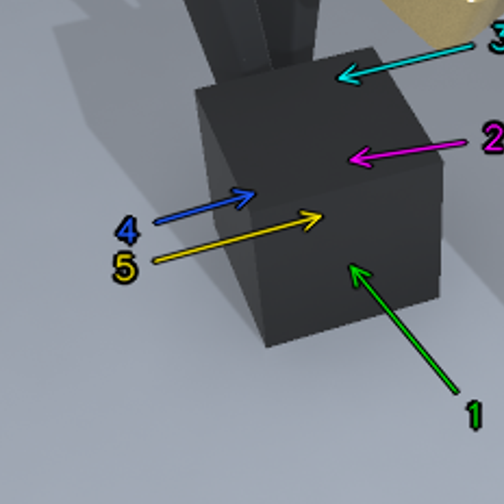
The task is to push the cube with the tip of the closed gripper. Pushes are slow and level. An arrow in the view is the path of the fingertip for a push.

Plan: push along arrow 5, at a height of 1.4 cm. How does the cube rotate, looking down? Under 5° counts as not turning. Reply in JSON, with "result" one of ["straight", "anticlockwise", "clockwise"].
{"result": "clockwise"}

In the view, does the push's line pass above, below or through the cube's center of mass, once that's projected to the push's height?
Above it

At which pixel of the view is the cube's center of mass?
(319, 196)

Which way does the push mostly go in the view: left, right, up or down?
right
